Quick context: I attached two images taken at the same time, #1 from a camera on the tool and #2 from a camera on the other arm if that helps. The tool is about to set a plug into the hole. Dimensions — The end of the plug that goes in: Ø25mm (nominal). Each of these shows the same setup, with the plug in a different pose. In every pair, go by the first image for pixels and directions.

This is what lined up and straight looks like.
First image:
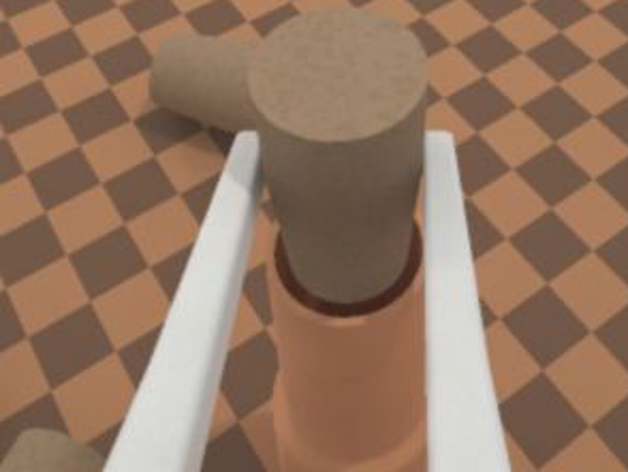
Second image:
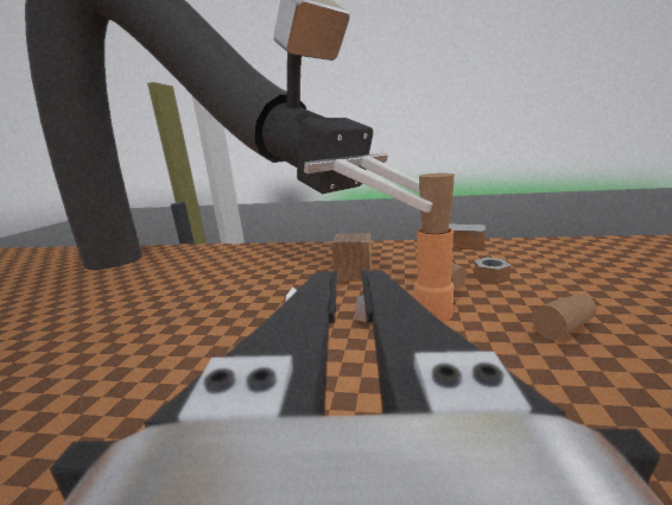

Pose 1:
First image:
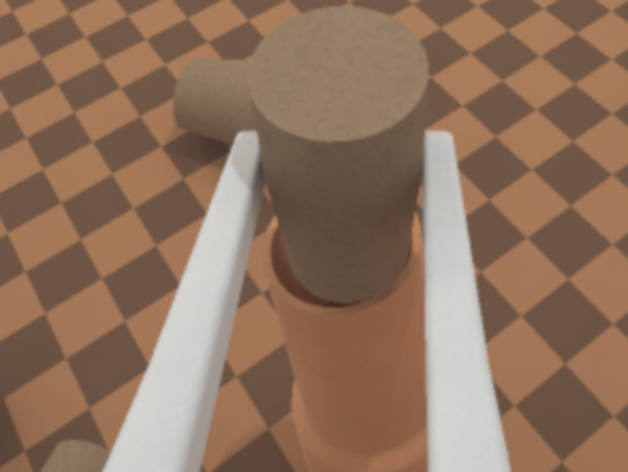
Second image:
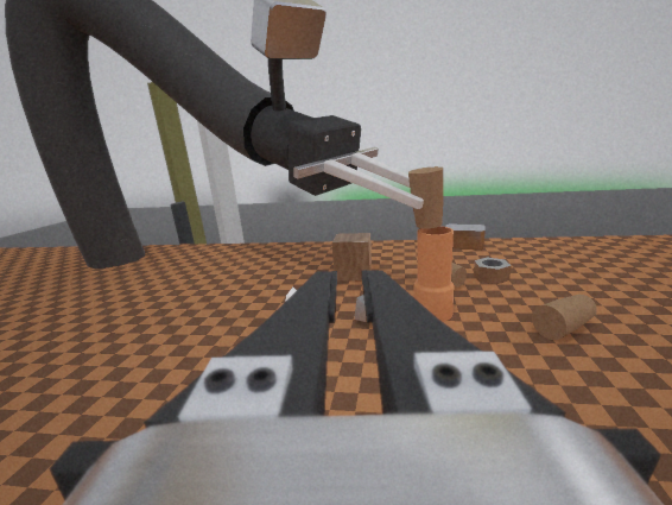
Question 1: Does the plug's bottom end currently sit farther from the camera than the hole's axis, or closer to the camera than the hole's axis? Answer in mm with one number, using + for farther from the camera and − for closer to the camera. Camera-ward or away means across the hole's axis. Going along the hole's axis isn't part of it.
-4.9
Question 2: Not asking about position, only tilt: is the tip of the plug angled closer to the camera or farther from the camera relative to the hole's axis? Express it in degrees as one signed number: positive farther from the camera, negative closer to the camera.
3
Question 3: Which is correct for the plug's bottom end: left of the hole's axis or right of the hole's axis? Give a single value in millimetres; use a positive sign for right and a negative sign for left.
1.0

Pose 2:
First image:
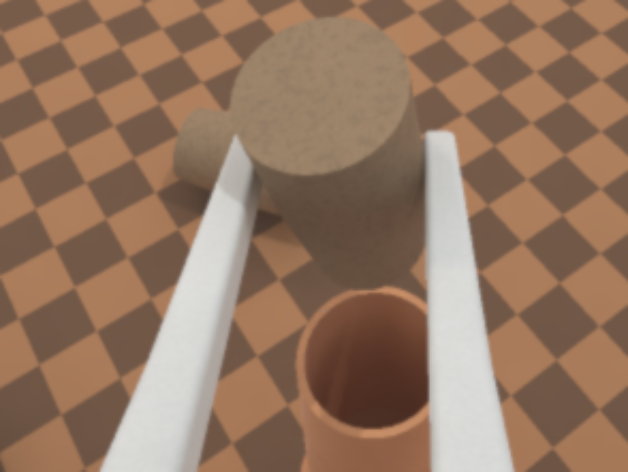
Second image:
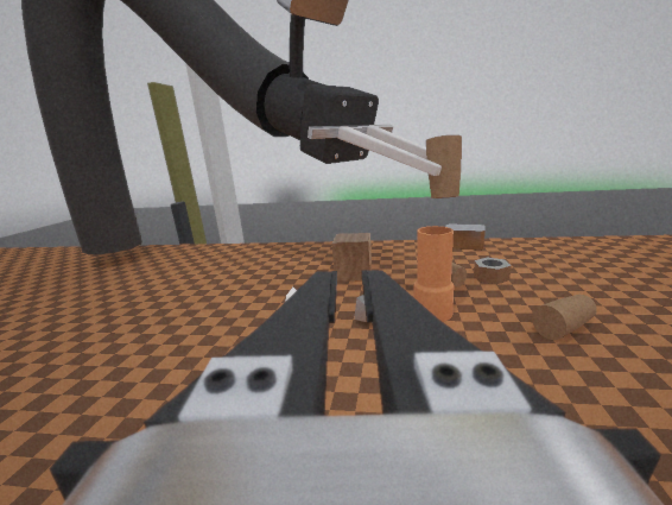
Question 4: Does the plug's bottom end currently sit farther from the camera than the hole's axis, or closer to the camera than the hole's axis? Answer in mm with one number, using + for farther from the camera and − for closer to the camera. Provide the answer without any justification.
7.6
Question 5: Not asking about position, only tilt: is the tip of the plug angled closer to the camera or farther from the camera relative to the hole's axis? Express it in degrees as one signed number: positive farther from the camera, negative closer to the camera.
8
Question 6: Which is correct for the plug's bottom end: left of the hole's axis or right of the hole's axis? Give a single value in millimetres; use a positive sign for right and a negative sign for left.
-0.1

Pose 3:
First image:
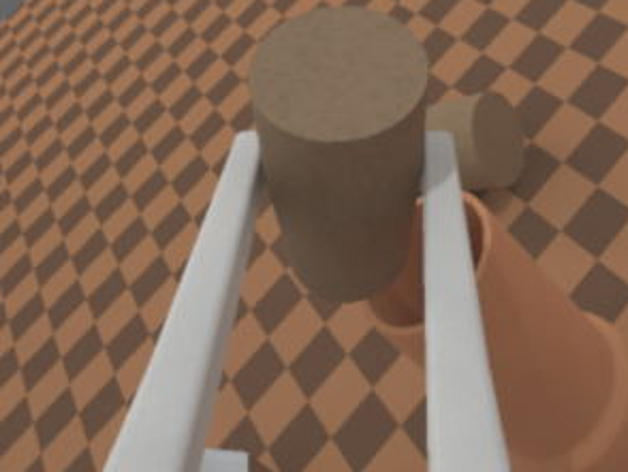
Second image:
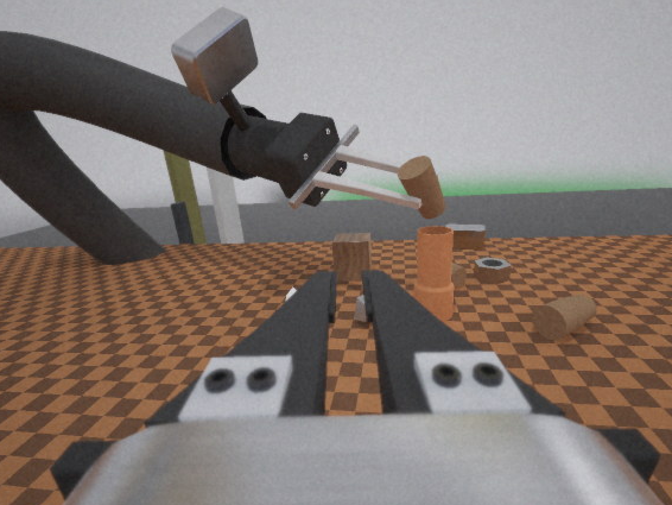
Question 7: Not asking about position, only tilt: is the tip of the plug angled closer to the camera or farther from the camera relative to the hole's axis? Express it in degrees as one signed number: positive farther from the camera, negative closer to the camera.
26
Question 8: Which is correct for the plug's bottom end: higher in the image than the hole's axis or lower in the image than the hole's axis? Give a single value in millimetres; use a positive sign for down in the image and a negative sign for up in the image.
7.3
